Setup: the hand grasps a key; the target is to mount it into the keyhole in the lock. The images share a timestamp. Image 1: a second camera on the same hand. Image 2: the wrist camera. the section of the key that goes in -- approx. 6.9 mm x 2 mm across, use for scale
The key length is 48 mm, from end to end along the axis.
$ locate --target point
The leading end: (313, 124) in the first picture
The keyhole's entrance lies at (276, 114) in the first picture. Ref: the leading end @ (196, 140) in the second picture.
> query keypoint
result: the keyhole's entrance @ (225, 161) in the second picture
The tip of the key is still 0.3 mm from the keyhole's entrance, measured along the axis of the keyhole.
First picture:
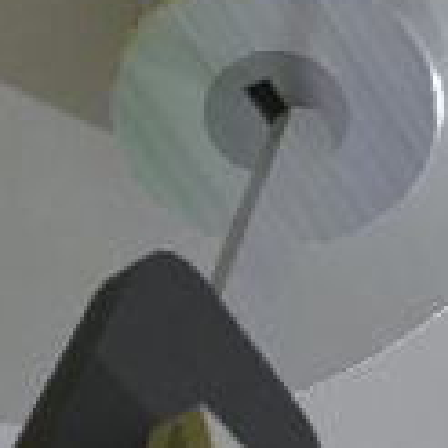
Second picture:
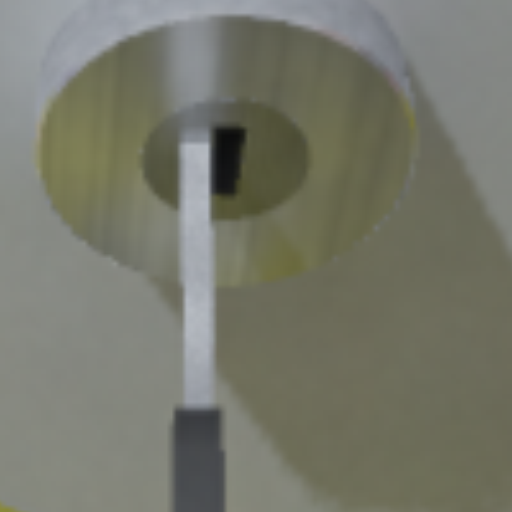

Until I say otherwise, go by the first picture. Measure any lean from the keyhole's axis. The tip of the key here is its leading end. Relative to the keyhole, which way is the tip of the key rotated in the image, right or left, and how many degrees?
Right, 5 degrees
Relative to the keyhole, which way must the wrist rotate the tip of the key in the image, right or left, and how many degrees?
Left, 5 degrees
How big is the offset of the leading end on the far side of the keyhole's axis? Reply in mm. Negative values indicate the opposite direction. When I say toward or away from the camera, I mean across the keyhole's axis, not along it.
0.2
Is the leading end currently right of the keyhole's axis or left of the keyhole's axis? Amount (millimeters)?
3.3 mm right
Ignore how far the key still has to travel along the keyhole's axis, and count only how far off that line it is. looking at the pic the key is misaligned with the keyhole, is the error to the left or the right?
to the right
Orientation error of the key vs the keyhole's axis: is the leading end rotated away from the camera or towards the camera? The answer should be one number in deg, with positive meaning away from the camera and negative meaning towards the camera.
6
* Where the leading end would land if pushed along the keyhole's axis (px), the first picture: (313, 122)
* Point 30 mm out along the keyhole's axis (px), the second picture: (238, 491)
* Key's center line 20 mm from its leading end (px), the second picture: (198, 370)
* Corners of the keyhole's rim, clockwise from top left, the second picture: (213, 124), (247, 126), (236, 196), (204, 194)
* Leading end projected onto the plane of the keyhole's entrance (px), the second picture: (196, 137)
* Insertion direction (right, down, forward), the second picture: [-0.01, -0.70, 0.72]
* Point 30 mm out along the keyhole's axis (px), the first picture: (204, 424)
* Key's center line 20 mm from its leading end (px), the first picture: (259, 282)
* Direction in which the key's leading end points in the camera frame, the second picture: [0.00, -0.79, 0.62]
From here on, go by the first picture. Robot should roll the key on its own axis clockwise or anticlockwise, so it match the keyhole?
clockwise
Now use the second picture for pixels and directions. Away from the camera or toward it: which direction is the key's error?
Toward the camera.
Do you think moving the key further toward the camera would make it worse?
Yes
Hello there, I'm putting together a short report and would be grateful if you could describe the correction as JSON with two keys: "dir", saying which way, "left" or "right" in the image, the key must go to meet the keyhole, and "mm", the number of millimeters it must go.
{"dir": "right", "mm": 2.1}
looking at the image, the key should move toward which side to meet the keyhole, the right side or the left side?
the right side
